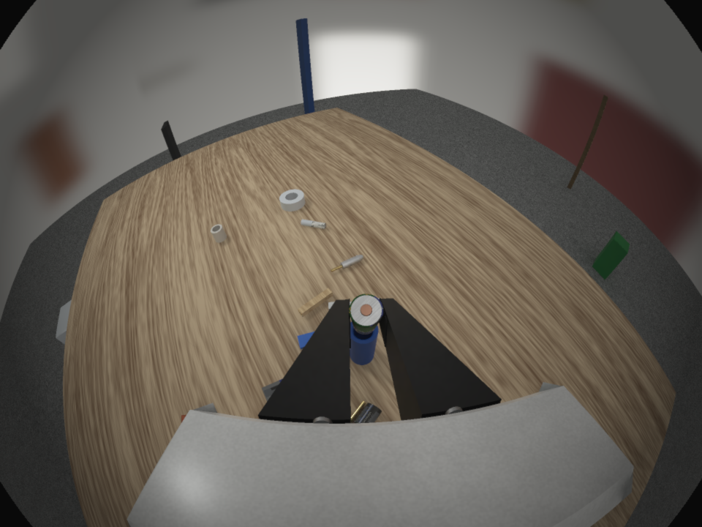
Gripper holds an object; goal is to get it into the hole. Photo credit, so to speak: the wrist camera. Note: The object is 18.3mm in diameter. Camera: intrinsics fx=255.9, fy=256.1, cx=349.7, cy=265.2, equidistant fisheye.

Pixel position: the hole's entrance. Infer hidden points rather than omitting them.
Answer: [363, 329]
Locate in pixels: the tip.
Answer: [364, 323]
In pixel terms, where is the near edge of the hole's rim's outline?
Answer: [362, 339]
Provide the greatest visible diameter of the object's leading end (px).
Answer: 23
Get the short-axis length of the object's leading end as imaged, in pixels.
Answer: 23
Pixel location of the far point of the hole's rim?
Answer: [363, 320]
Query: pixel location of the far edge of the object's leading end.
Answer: [365, 311]
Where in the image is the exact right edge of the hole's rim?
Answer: [373, 330]
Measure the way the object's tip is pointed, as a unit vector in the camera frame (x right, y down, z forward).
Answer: [0.04, 0.32, 0.95]
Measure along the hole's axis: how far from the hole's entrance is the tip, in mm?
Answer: 44.4 mm
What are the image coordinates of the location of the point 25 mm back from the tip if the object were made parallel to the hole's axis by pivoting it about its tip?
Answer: [365, 307]
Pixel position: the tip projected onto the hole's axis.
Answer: [364, 306]
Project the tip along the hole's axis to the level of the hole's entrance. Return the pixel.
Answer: [363, 344]
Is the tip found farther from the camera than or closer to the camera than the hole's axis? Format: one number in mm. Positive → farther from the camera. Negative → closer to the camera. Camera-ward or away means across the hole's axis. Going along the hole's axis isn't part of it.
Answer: -14.7
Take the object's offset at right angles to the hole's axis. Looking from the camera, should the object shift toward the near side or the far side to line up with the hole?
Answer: Far side
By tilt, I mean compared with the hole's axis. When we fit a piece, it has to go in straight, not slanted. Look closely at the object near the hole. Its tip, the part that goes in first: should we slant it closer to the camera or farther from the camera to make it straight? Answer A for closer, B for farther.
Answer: A
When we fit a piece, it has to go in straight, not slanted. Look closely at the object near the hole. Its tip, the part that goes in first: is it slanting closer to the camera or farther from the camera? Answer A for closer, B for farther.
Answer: B
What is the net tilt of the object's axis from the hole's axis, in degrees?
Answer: 21
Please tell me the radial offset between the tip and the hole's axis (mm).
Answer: 14.7
